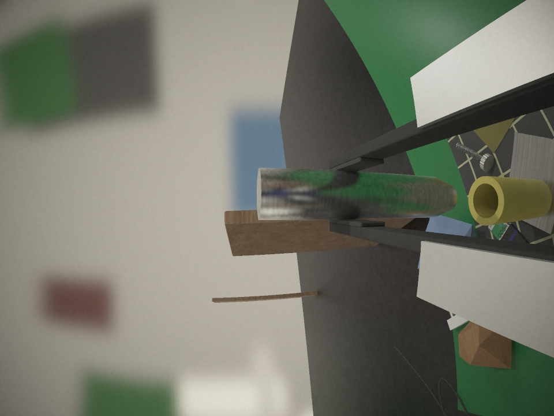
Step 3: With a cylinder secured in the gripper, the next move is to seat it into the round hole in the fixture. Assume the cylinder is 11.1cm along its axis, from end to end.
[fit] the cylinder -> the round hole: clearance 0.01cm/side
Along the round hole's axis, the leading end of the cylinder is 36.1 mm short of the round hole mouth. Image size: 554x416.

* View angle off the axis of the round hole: 36°

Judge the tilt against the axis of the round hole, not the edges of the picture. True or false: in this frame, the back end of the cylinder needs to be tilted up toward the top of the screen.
False
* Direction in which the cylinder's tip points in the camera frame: [0.99, 0.00, 0.16]
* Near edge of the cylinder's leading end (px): (457, 197)
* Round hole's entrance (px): (485, 200)
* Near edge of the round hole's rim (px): (498, 200)

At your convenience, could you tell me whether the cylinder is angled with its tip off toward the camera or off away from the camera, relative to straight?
Away

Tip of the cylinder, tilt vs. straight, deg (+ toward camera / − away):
-2°
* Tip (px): (448, 197)

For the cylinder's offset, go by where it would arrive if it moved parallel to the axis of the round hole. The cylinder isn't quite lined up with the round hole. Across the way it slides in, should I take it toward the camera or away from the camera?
toward
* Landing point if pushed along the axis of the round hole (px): (482, 196)
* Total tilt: 3°
